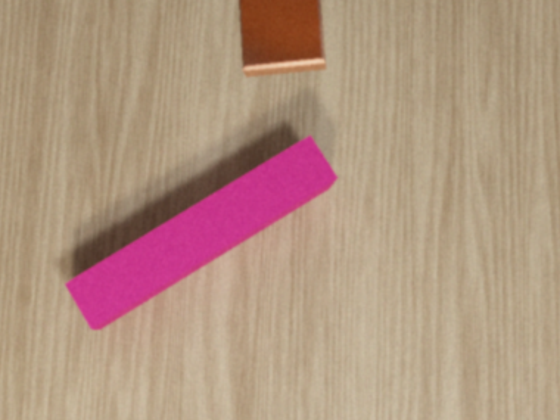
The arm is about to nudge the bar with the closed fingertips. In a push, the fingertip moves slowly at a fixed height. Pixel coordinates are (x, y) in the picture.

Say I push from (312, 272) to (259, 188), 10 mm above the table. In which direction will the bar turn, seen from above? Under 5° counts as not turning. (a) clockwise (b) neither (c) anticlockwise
c
